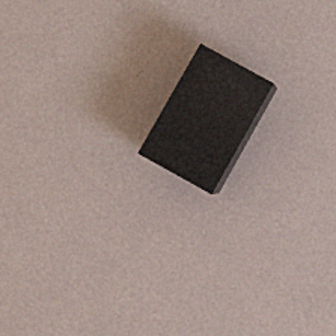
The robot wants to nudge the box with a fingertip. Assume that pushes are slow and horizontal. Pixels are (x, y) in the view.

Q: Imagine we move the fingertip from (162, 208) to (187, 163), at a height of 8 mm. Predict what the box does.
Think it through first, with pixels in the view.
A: In the view, it goes mostly up.
The center of mass is at (210, 119).
The push's line passes through the center of mass.
Pushing up, through the center of mass, slides it with almost no turn.
Answer: It slides along with almost no turn.
